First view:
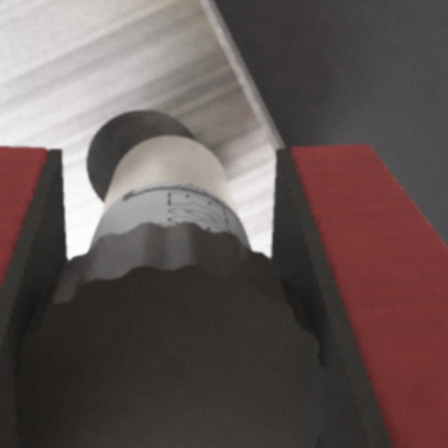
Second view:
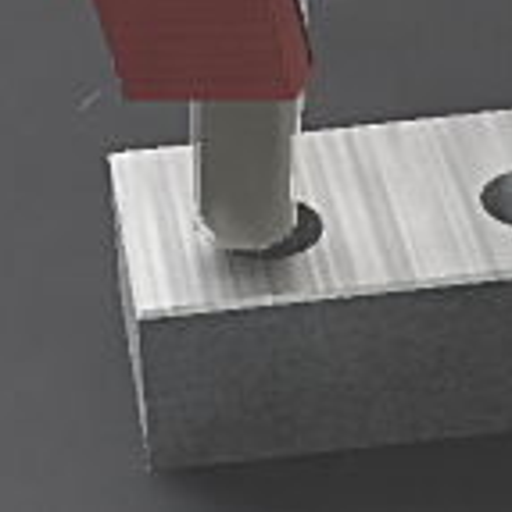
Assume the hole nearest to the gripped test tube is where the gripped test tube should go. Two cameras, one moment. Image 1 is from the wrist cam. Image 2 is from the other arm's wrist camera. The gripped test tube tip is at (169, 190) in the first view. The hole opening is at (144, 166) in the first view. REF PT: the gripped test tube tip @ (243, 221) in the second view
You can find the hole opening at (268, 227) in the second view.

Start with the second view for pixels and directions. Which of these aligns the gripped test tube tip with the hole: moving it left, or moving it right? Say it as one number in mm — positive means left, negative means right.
-3.2
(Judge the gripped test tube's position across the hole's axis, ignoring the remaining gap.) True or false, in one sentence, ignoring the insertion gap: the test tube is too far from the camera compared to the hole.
False, it is not too far from the camera.
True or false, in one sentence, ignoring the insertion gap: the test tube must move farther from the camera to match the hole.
True, it must move farther from the camera.
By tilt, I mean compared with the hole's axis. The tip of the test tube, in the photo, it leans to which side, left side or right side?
left
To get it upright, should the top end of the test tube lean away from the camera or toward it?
away
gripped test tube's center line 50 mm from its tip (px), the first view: (170, 370)
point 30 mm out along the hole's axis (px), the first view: (115, 256)
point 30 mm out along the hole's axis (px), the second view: (259, 33)
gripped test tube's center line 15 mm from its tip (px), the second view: (245, 130)
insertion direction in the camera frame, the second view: [0.09, 0.84, 0.54]
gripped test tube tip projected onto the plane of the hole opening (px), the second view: (244, 239)
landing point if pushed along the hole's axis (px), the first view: (170, 183)
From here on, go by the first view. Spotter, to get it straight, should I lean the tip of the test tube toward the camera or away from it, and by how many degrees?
Toward the camera, 5°
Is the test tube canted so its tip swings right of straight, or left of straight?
Left
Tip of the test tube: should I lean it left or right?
Right.
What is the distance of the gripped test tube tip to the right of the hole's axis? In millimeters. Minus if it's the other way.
3.7
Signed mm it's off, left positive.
-3.7 mm
